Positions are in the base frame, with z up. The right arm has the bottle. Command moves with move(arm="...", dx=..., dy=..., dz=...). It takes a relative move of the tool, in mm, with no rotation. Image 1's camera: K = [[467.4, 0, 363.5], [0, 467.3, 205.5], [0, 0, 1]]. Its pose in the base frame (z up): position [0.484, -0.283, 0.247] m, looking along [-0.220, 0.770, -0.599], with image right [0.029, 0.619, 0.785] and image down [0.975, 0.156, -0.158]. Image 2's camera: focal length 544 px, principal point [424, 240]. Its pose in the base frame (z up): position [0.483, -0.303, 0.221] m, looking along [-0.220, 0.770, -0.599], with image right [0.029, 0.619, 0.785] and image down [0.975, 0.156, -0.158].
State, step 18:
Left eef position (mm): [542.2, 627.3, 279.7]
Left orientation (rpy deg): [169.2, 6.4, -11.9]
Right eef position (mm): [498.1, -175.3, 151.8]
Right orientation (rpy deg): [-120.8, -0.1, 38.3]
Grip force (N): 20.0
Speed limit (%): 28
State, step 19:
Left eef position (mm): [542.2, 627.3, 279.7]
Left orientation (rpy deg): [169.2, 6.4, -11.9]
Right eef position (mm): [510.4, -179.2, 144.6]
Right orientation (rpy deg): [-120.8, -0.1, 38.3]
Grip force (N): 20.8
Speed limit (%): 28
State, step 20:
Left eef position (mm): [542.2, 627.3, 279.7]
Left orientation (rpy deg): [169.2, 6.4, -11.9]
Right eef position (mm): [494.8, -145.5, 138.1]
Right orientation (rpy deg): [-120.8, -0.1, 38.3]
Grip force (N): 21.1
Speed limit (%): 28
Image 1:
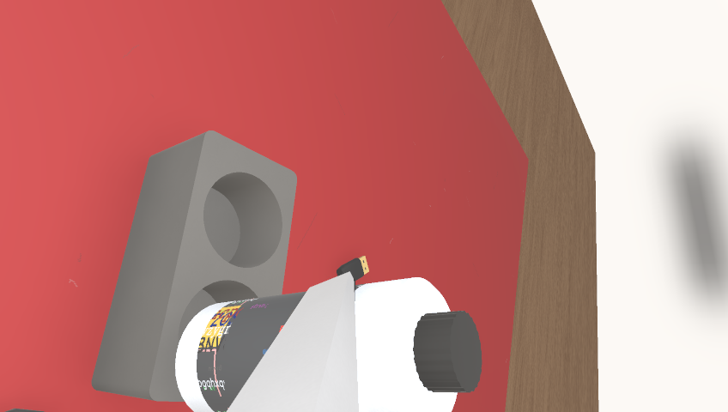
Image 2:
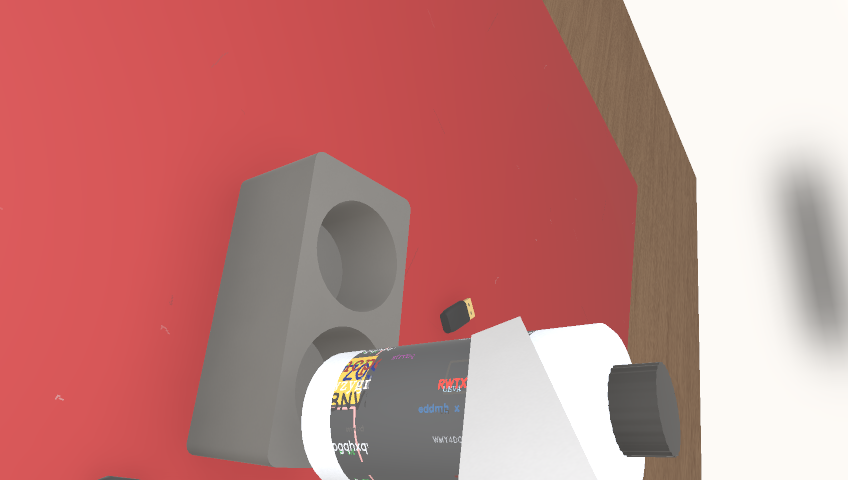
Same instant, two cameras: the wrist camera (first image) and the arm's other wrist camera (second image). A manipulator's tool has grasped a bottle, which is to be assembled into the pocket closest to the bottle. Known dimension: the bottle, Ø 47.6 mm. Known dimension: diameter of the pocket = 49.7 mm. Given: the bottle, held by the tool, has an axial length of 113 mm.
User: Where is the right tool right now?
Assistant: [494.8, -145.5, 138.1]
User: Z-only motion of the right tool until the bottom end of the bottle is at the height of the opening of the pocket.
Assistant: move(arm="right", dx=0.0, dy=0.0, dz=-13.1)
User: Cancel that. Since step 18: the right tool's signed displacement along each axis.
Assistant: [-3.3, 29.8, -13.7]
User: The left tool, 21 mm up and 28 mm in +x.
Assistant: move(arm="left", dx=28.0, dy=0.0, dz=21.0)
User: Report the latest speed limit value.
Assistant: 28%
